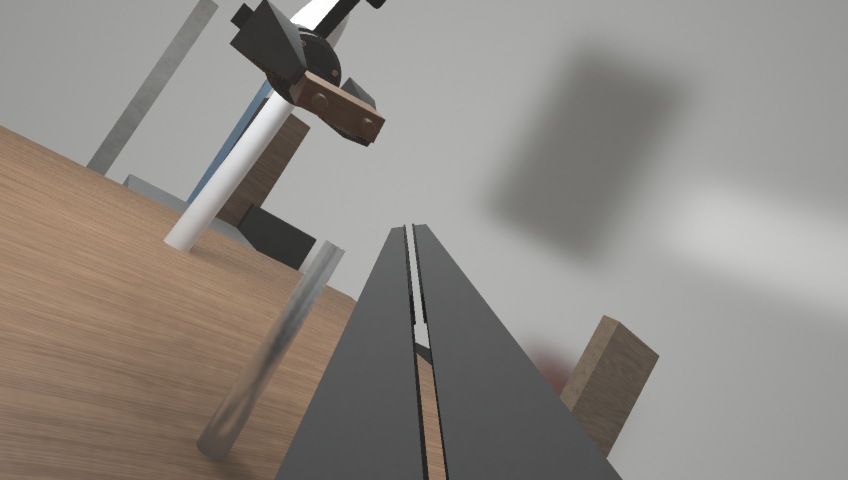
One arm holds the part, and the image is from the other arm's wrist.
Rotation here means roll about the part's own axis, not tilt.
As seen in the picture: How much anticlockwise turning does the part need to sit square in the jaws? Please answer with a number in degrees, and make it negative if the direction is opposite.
-14

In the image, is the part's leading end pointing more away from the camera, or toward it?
toward

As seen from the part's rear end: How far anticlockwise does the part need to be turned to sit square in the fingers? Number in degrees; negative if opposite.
14
